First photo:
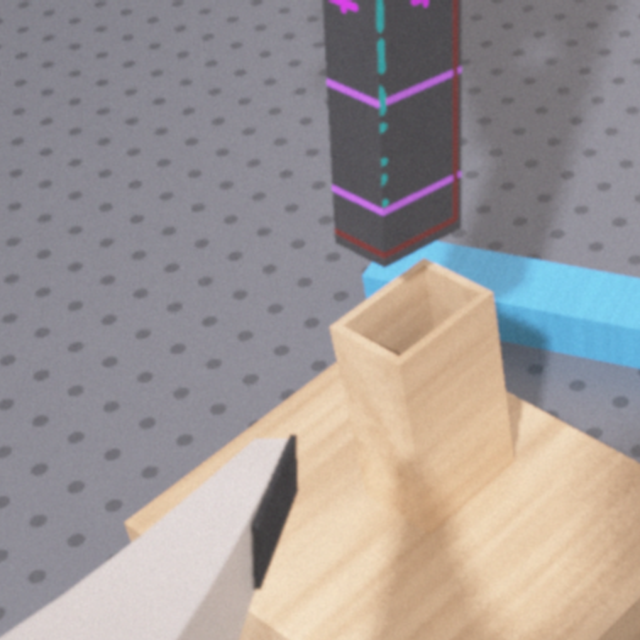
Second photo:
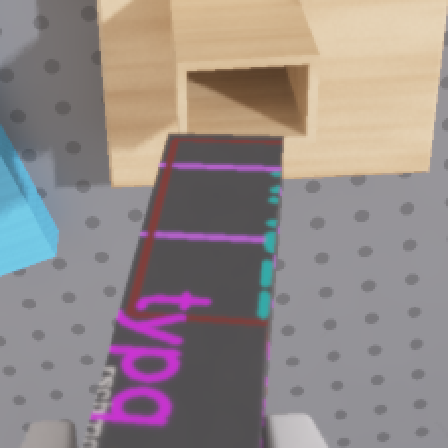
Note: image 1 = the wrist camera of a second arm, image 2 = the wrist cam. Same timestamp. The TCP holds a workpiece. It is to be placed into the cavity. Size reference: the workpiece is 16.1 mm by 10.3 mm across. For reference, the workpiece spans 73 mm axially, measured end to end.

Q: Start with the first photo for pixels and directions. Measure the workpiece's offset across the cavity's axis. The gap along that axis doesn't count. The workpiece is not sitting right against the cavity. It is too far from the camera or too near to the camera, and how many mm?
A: Too far from the camera, by 6.2 mm.
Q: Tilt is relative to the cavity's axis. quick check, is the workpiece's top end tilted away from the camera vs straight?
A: yes
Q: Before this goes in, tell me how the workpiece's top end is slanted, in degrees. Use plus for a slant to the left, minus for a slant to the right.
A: -7°
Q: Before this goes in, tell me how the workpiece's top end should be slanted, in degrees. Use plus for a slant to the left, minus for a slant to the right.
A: +7°
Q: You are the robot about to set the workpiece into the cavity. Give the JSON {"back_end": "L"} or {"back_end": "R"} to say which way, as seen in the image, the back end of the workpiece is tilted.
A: {"back_end": "R"}
